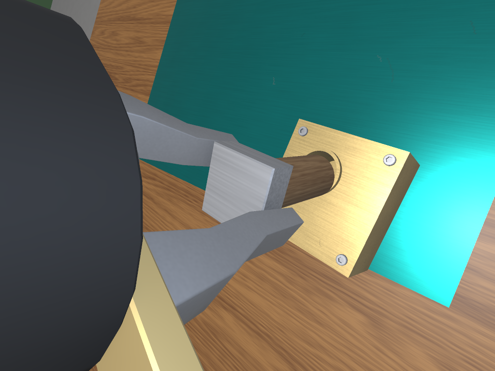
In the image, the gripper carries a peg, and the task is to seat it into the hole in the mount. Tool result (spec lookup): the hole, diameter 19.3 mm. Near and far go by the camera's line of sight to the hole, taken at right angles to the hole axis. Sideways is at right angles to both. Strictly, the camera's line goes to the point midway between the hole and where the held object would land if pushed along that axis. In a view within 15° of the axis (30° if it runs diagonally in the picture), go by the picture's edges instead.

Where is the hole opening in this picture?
(316, 170)

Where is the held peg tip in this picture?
(314, 175)

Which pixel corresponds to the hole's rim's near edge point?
(334, 177)

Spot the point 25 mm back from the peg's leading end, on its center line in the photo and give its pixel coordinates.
(284, 181)

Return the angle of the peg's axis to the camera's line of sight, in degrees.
29 degrees

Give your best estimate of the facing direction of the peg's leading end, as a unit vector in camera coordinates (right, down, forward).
[0.66, -0.12, 0.74]

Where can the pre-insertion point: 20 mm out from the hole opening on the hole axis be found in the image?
(296, 163)

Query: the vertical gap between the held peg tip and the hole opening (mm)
3.6 mm

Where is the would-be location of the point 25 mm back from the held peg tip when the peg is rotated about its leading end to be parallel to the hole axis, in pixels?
(287, 166)

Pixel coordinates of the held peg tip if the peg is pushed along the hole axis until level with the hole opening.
(317, 176)

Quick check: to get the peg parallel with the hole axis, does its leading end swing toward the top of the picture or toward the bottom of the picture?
down

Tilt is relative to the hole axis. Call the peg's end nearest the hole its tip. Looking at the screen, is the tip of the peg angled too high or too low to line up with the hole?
Too high

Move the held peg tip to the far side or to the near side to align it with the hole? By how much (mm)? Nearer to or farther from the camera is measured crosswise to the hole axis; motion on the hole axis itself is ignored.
far side, 1.8 mm

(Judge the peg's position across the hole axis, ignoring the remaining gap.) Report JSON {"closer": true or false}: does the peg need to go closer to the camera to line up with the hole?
{"closer": false}
